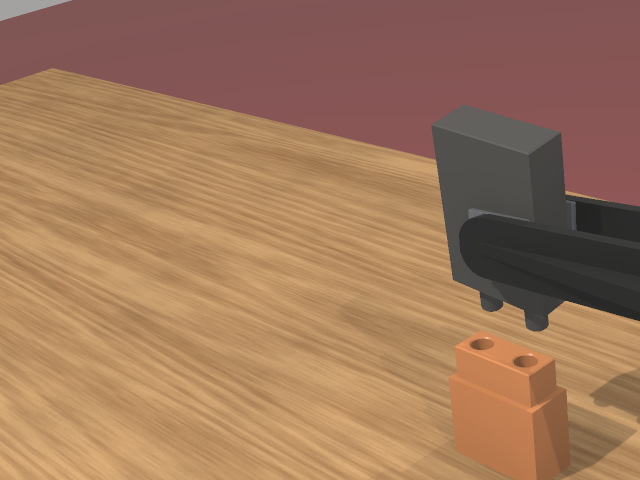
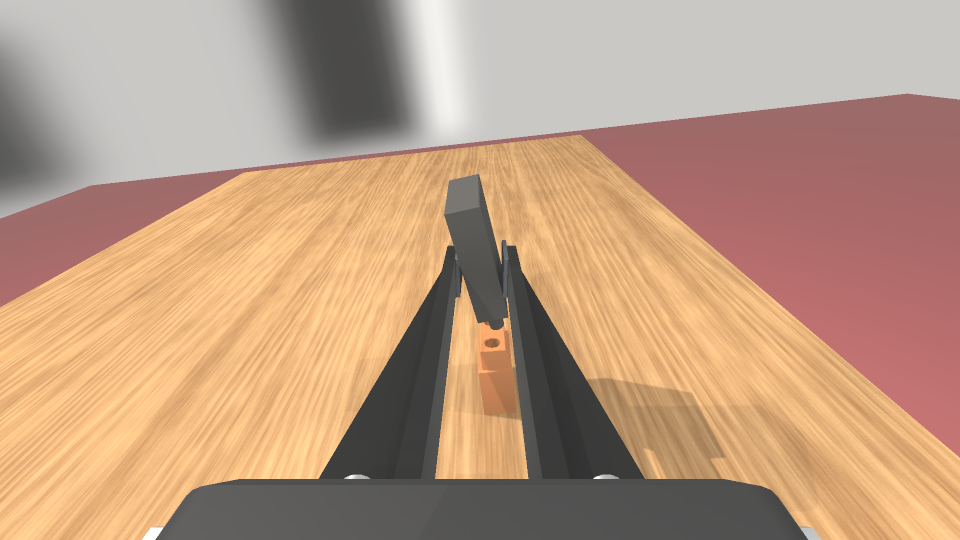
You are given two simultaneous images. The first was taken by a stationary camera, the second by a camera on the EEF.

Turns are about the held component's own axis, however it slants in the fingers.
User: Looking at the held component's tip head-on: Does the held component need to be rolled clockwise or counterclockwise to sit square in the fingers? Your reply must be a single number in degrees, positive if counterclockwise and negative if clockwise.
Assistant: 1
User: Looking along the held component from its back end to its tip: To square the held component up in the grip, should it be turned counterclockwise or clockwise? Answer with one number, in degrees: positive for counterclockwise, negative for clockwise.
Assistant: -1
